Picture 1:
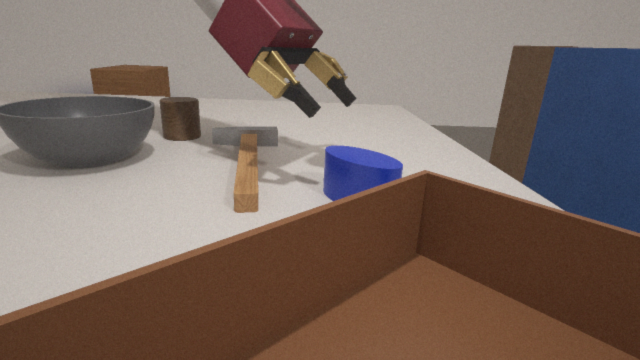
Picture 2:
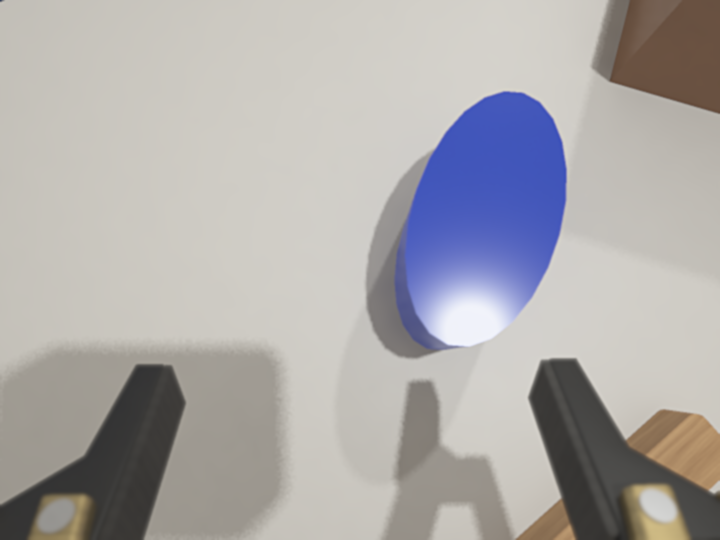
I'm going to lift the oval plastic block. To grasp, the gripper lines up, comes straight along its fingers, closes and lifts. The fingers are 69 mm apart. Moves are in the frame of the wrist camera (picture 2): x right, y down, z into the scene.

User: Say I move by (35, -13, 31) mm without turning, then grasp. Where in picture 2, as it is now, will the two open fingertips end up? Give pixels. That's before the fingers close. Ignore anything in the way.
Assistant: (359, 306) and (626, 302)

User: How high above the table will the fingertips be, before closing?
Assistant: 41 mm

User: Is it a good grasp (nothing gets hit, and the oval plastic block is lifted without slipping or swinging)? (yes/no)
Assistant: no

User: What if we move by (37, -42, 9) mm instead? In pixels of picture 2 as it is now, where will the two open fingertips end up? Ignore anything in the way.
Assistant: (370, 176) and (691, 172)

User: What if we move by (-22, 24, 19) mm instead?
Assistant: (117, 467) and (412, 462)
